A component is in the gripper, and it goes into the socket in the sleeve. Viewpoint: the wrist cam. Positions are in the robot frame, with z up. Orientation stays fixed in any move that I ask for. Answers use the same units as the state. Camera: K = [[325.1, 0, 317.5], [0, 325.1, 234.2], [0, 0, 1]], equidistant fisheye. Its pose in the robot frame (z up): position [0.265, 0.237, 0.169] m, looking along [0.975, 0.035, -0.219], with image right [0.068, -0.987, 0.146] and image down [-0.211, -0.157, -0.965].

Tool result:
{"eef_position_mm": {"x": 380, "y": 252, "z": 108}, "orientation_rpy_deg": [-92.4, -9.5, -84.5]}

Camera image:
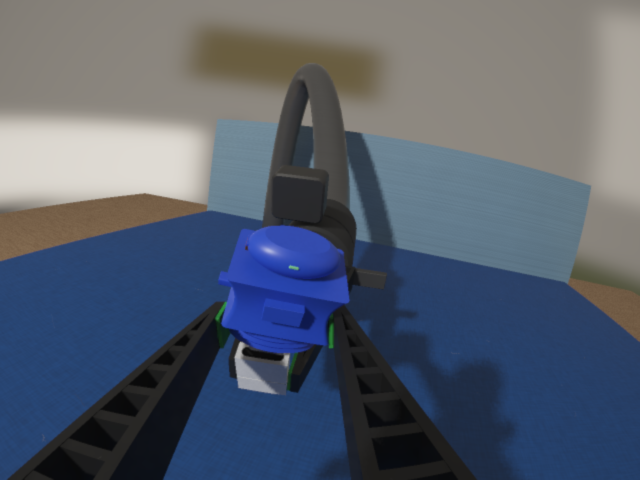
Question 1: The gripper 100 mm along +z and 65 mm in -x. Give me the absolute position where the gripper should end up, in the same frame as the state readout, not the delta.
{"x": 315, "y": 252, "z": 208}
